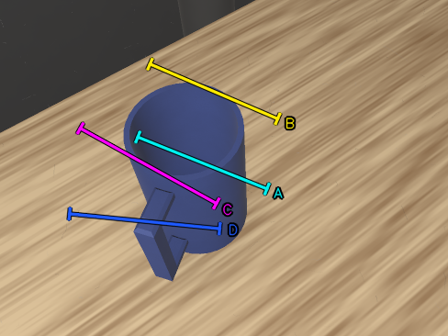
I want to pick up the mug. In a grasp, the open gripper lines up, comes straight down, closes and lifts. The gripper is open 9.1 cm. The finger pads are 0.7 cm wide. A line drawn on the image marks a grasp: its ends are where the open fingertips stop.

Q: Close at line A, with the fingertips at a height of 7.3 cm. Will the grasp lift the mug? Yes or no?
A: Yes
